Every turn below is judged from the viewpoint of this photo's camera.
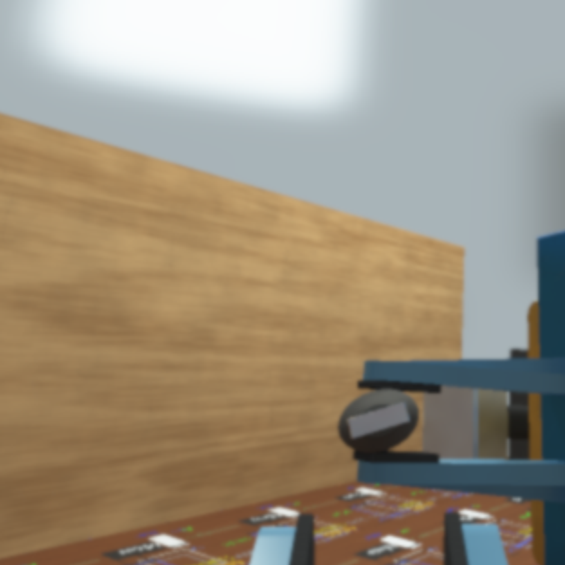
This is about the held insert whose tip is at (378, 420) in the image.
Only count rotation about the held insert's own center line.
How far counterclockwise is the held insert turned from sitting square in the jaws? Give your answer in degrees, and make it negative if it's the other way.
19

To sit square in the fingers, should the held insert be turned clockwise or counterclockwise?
clockwise
